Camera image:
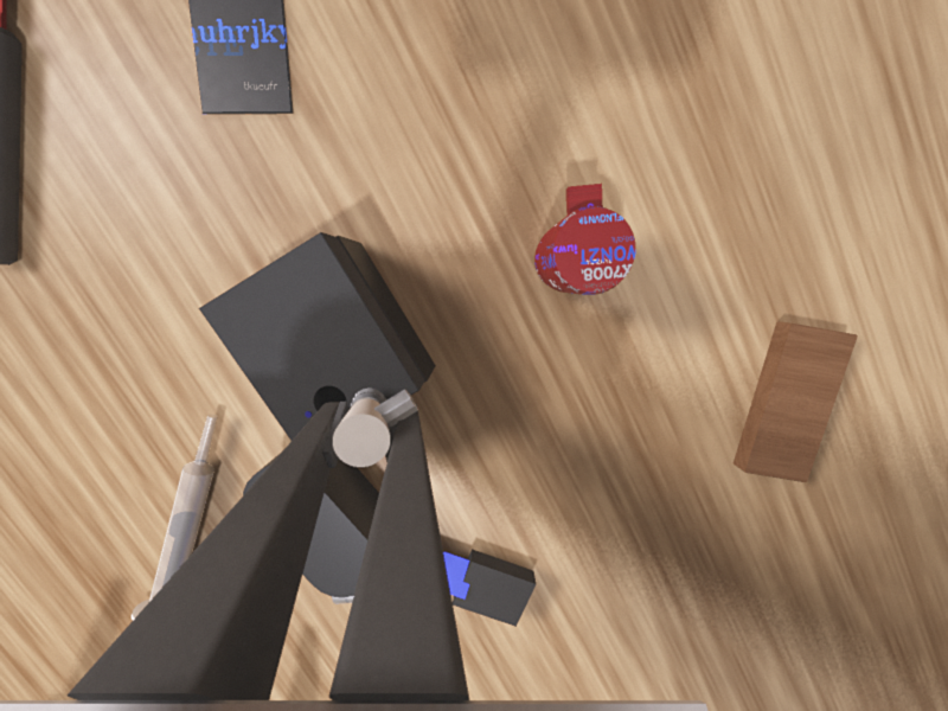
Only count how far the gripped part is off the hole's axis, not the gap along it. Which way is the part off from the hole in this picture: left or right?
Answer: right

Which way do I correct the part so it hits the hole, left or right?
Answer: left

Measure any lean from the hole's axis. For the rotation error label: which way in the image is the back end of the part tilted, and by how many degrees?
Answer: Right, 12°

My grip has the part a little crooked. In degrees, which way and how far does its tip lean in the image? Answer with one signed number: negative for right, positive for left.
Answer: 12°
